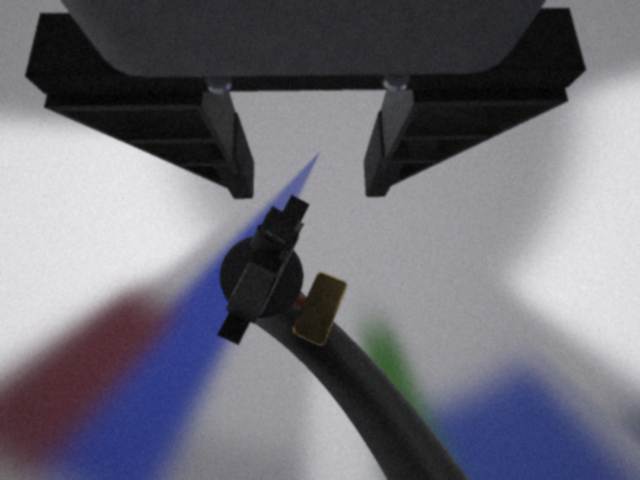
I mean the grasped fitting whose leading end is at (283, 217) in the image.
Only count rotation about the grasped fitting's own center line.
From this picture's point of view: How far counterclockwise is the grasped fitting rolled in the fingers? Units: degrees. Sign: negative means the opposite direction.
-5.0
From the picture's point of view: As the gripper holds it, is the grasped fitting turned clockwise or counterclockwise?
clockwise
